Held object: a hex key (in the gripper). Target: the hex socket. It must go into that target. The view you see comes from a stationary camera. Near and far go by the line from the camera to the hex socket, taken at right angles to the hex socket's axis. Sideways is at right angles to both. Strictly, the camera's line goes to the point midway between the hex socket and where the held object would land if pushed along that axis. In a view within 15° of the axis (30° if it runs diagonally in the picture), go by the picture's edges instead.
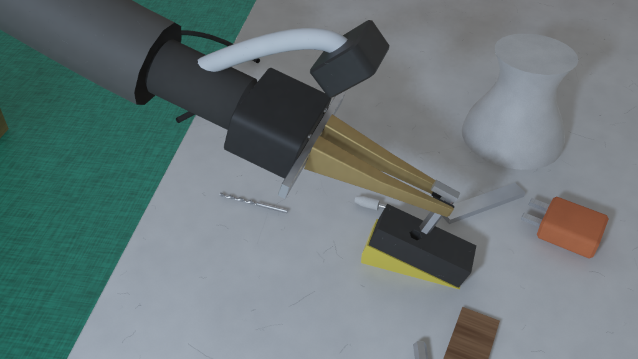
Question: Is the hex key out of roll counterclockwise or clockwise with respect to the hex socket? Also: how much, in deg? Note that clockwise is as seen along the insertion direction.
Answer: Unclear from this view: probably between 13 degrees clockwise and 14 degrees counterclockwise. I'd look again from closer, or from another side.

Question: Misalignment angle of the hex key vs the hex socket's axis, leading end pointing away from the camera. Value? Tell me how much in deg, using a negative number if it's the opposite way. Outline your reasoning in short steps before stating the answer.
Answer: Leading end at (424, 229)
30 mm back along its center line: (443, 204)
If it were straight, that would be at (440, 205)
The difference has a component of 2.5 px away from the camera
At about 0.9 px/mm, that's 2.5 / 0.9 = 2.8 mm
Its back end leans asin(2.8 / 30) = 5° that way, so its leading end points towards the camera
Answer: -5

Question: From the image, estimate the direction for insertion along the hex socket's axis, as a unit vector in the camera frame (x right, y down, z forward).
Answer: [-0.28, 0.66, 0.70]

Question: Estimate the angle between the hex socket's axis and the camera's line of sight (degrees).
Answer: 45 degrees

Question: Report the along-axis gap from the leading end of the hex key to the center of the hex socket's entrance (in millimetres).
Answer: 8.9 mm

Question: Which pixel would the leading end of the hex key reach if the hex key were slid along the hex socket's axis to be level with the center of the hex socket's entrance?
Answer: (419, 236)
